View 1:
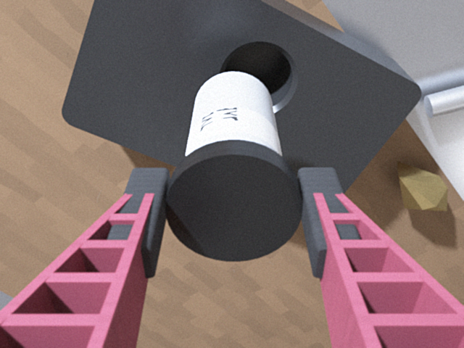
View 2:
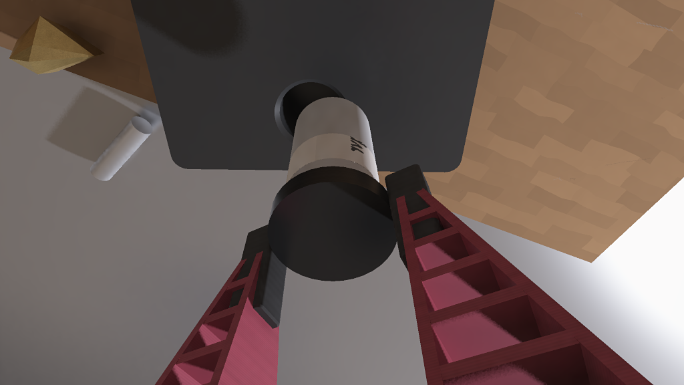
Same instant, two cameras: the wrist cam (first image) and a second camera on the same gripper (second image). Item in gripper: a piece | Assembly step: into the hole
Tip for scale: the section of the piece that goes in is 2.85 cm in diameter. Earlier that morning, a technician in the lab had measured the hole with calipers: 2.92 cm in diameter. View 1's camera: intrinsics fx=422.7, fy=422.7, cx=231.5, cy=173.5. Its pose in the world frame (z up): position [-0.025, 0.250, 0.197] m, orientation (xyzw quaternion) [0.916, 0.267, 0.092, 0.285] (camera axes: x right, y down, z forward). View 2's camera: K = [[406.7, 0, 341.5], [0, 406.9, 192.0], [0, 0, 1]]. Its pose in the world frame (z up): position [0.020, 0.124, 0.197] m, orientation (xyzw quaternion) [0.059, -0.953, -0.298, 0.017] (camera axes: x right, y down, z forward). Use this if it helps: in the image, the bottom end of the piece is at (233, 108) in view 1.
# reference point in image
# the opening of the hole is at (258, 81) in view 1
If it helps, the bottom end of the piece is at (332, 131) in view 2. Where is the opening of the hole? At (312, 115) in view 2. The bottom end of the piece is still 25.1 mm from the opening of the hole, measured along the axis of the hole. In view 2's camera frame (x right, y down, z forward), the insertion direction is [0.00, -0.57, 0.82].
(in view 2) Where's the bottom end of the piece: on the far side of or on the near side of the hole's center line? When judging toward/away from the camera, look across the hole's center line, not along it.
Near side

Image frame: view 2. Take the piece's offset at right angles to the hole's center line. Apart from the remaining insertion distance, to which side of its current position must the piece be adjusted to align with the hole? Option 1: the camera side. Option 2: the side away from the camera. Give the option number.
2
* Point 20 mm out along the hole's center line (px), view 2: (308, 136)

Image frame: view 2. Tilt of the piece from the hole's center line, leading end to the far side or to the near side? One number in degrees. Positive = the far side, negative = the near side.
0
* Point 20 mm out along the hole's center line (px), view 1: (261, 101)
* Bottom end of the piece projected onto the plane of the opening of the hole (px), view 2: (333, 105)
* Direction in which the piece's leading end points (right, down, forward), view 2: [-0.02, -0.57, 0.82]

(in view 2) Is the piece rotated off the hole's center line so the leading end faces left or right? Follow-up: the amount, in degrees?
Left, 1°

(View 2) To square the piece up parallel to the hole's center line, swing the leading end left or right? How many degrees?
Right, 1°
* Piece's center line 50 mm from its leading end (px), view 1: (233, 187)
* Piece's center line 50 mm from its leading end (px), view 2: (333, 210)
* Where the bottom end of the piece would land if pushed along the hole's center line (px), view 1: (232, 81)

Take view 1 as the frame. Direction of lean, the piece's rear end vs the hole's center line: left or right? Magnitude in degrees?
Left, 1°
